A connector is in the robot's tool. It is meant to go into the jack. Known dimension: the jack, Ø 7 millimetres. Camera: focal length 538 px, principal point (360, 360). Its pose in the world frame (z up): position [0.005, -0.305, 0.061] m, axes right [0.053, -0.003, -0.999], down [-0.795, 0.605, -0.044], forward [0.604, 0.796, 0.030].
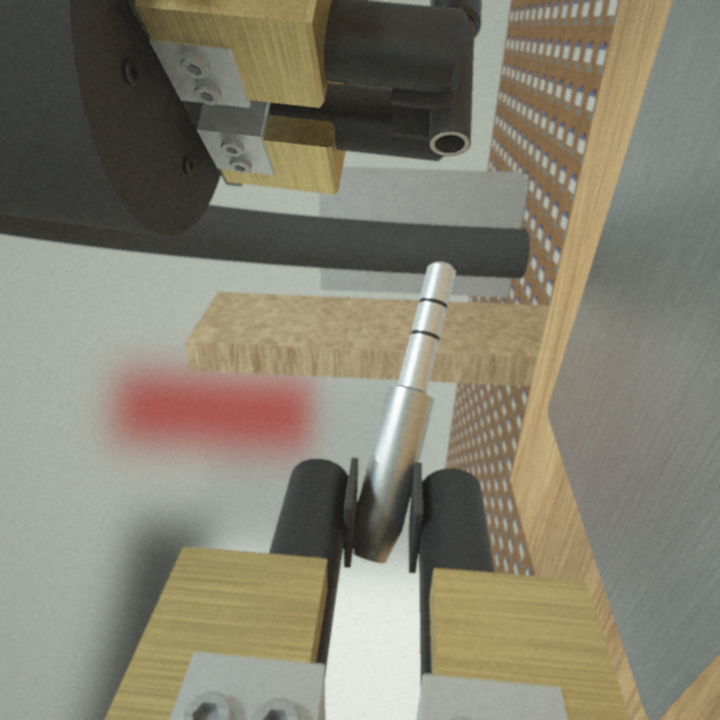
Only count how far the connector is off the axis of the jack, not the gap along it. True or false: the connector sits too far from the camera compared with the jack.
True
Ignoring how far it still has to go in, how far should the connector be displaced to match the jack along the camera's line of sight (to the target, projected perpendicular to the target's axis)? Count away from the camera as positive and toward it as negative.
-3.9 mm
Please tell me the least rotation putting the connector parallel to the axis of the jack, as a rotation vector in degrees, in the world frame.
[-4, -10, 1]
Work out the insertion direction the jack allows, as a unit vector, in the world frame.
[0.91, -0.42, -0.02]
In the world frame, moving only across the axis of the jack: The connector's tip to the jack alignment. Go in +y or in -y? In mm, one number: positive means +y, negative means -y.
-3.6
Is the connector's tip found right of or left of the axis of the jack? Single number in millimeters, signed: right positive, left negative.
-0.4
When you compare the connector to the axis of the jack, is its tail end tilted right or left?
Left
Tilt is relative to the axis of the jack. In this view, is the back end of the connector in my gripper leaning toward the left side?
Yes
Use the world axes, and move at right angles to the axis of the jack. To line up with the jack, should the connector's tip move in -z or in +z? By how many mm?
+z, 0.1 mm
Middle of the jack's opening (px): (449, 144)
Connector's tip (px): (442, 266)
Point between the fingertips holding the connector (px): (384, 489)
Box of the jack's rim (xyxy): [434, 134, 465, 153]
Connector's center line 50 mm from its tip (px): (387, 485)
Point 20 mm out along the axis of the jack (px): (446, 224)
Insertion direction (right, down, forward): [0.07, -0.97, 0.22]
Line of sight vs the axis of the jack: 55°
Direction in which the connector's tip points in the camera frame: [0.26, -0.95, 0.20]
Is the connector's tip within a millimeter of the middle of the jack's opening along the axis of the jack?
No
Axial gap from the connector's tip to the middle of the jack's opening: 28.4 mm
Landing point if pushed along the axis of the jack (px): (447, 154)
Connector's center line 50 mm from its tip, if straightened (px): (432, 493)
